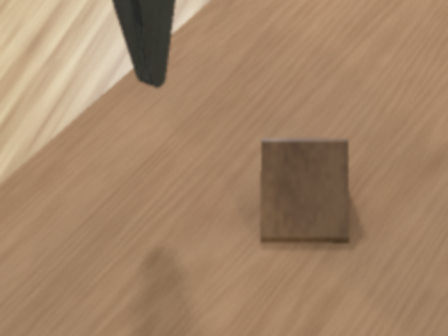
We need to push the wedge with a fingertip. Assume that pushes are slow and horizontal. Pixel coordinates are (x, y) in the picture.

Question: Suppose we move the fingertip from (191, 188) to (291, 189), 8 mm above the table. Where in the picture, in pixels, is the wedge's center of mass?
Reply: (304, 188)

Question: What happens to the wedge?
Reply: It slides along with almost no turn.
